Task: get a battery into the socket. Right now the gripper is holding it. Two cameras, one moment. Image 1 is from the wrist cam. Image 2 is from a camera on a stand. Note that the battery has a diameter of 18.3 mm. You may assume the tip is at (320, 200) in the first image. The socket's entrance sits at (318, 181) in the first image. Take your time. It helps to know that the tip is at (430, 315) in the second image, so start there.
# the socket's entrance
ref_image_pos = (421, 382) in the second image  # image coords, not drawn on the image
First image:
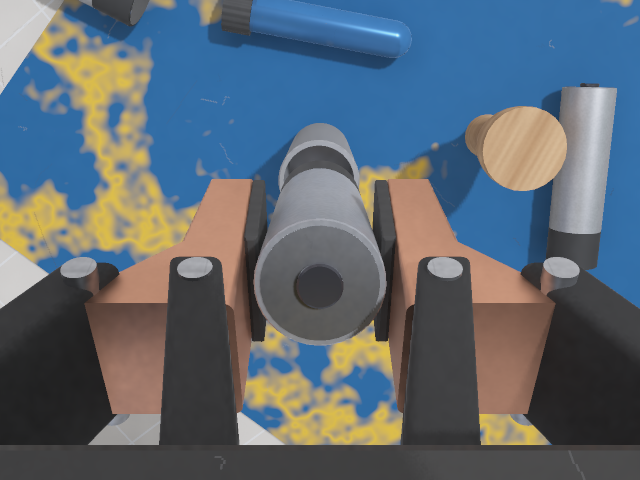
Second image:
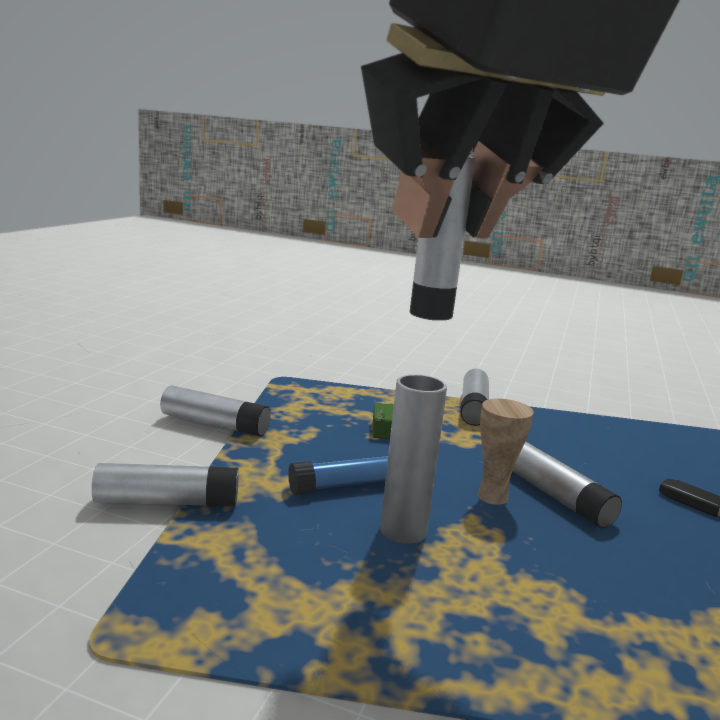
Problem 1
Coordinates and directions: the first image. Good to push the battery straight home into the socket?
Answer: Yes. It's lined up and straight, so slide it straight in.
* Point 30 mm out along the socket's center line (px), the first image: (318, 199)
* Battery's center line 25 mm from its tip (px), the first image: (320, 223)
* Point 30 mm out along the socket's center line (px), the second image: (430, 316)
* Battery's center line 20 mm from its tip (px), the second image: (437, 268)
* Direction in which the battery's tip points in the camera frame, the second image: [-0.09, 0.94, 0.32]
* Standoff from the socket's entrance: 30.5 mm
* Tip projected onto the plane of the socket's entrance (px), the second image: (422, 382)
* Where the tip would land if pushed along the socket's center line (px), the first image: (320, 180)
